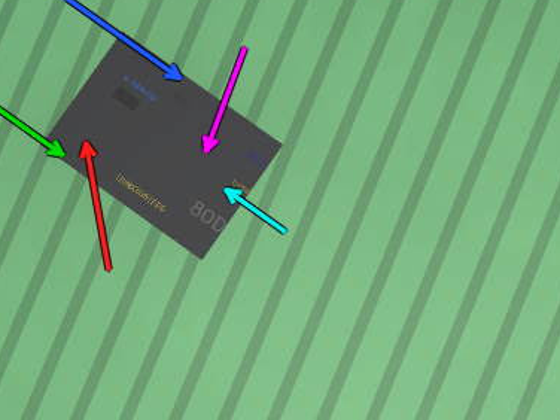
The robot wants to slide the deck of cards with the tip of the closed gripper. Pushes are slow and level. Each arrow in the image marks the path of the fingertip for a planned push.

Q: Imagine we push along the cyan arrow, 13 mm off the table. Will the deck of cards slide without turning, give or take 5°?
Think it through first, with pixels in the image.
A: The push goes from (284, 231) to (226, 190).
In the image, it goes mostly left.
The center of mass is at (162, 143).
The push's line passes through the center of mass.
Pushing left, through the center of mass, slides it with almost no turn.
Answer: Yes
